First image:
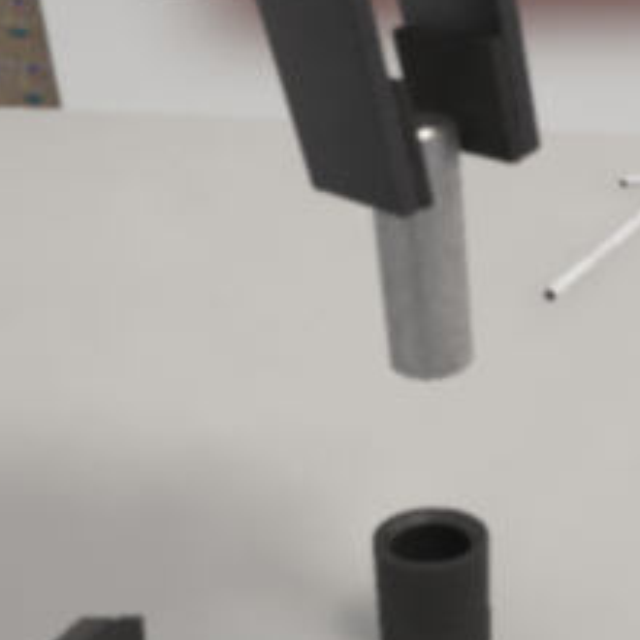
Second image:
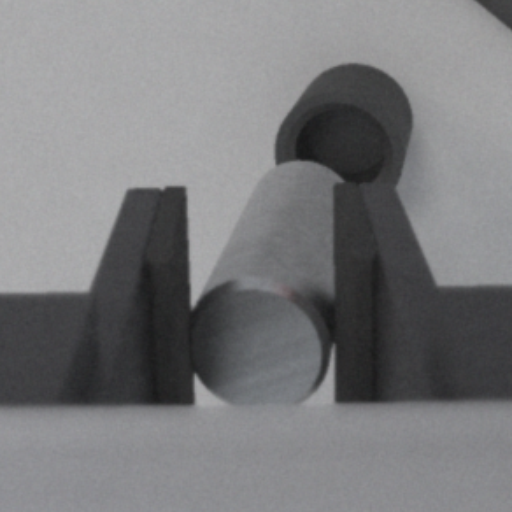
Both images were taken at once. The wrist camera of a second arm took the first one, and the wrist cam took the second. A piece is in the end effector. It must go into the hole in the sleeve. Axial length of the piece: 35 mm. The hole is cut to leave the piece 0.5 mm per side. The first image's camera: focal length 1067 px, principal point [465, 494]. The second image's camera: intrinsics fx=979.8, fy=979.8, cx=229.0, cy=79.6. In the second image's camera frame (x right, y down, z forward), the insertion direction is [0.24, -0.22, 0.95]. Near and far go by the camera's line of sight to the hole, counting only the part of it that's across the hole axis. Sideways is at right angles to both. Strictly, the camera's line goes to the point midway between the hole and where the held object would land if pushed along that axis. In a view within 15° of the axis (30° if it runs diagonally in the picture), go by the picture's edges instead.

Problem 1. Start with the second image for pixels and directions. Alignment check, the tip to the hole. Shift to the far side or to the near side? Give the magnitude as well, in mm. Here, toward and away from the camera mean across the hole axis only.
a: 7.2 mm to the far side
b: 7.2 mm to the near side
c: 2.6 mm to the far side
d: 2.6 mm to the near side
c
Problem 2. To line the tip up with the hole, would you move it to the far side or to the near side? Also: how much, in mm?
2.6 mm to the far side
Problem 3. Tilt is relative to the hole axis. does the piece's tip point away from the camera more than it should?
yes
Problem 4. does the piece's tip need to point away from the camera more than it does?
no
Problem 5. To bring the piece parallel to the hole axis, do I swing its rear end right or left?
Left
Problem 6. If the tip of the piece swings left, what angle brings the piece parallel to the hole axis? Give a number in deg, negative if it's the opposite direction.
-3
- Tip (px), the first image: [432, 364]
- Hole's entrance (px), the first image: [430, 536]
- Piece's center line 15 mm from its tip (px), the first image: [423, 268]
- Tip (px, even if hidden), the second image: [302, 209]
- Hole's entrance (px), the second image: [338, 155]
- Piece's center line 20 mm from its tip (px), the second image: [280, 277]
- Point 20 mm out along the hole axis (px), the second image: [317, 199]
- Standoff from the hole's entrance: 32.0 mm
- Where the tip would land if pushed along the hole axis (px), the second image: [338, 137]
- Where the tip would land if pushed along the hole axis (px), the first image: [440, 543]
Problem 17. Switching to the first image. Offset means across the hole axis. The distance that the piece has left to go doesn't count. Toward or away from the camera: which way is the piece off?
Toward the camera
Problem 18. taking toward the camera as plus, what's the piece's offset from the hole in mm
+2.4 mm
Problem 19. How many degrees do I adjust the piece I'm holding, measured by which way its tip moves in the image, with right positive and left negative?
-2°
